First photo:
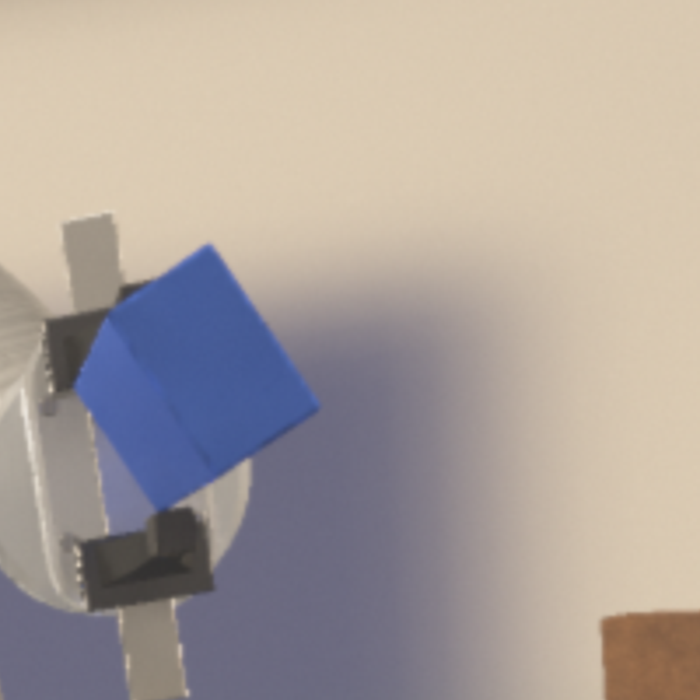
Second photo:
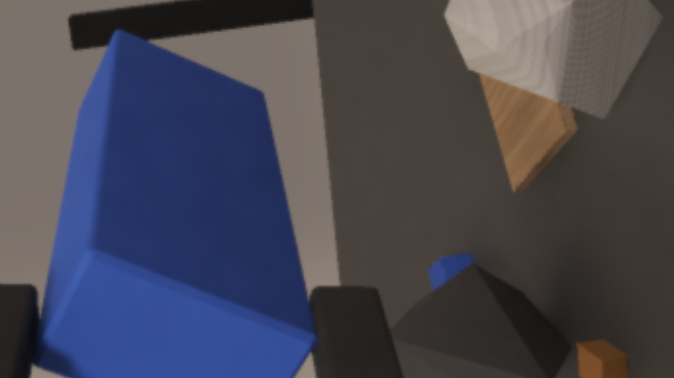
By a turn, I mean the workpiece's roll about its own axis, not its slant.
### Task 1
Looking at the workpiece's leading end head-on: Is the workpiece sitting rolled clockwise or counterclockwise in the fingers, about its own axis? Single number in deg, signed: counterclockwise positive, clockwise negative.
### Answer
+25

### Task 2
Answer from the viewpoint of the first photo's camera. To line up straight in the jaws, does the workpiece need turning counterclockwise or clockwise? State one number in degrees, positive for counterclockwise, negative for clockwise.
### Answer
-25

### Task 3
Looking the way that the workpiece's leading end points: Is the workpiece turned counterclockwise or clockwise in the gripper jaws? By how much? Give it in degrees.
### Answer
clockwise, 25°

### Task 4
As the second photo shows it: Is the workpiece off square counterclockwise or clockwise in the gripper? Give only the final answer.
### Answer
clockwise
